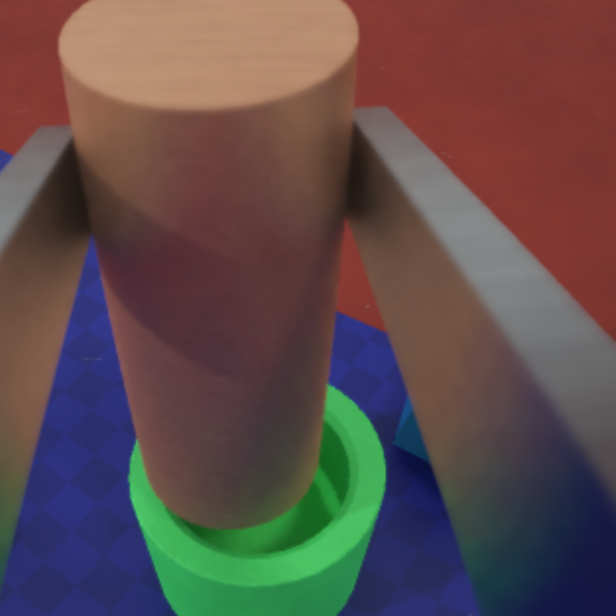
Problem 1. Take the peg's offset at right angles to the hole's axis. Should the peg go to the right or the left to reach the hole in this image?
The right

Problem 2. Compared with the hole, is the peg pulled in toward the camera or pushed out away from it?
Pulled in
